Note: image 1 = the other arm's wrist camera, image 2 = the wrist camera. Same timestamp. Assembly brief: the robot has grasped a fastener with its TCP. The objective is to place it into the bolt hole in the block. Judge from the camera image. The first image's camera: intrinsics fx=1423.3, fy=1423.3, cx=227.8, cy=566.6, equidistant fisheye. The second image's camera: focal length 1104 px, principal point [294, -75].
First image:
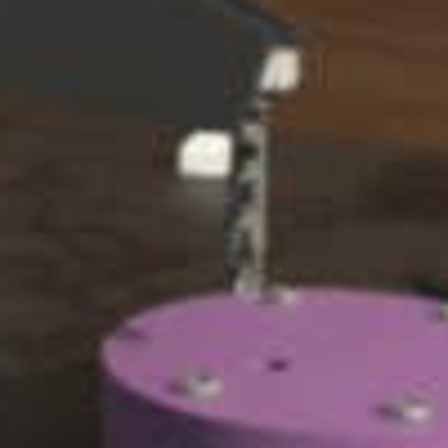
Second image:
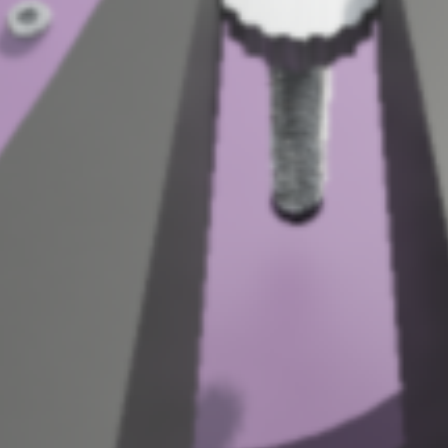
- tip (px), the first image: [242, 293]
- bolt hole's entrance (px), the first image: [268, 364]
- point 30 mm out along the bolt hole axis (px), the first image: [274, 179]
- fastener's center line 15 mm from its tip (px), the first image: [245, 200]
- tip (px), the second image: [297, 189]
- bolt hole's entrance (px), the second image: [296, 201]
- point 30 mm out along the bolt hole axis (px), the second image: [298, 59]
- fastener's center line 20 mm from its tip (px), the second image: [298, 89]
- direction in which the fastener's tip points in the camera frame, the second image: [0.00, 0.67, 0.74]
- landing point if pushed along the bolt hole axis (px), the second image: [297, 235]
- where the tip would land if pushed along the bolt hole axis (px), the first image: [240, 362]
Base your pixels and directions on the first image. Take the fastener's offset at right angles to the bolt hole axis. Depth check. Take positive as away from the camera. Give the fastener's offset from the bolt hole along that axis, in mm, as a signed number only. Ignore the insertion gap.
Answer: +0.9
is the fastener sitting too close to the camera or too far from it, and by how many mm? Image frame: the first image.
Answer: too far from the camera, 0.9 mm
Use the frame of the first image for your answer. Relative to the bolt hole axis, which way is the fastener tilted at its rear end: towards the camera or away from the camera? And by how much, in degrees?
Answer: 0°
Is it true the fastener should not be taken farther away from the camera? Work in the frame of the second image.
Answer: No
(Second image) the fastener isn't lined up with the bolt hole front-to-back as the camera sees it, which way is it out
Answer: forward, toward the camera
